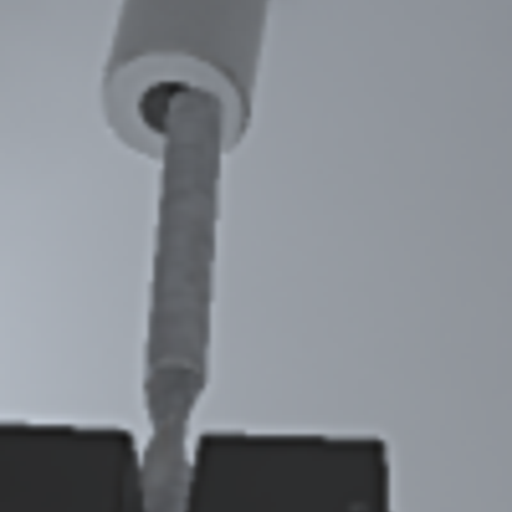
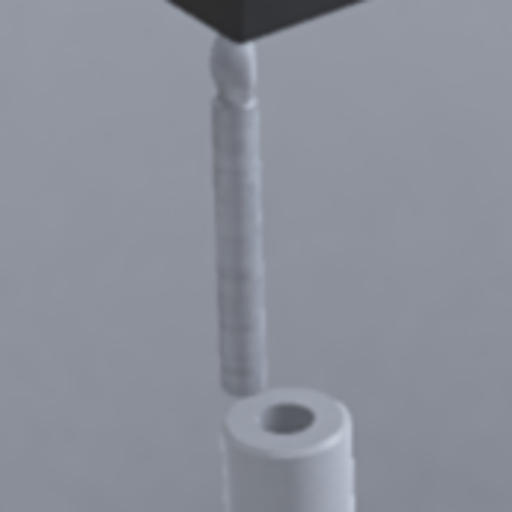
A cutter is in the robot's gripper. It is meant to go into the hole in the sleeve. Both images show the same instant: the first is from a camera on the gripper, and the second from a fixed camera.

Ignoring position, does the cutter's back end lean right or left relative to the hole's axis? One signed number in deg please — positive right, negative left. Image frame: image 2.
1
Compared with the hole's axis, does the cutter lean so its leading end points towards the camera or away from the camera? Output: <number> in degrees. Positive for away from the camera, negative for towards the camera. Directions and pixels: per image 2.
-5
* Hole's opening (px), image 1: [173, 109]
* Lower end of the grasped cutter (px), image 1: [196, 105]
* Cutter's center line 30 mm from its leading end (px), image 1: [167, 487]
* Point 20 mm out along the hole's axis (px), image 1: [127, 326]
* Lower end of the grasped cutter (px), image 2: [243, 388]
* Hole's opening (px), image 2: [285, 418]
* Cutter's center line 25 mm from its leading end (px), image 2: [233, 65]
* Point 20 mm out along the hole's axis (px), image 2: [273, 175]
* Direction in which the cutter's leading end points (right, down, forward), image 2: [-0.05, 0.89, 0.45]
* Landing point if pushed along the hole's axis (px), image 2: [245, 418]
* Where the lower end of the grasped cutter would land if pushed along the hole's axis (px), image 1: [201, 80]
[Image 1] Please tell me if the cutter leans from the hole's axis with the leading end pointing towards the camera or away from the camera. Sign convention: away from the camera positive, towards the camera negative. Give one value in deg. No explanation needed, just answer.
-3
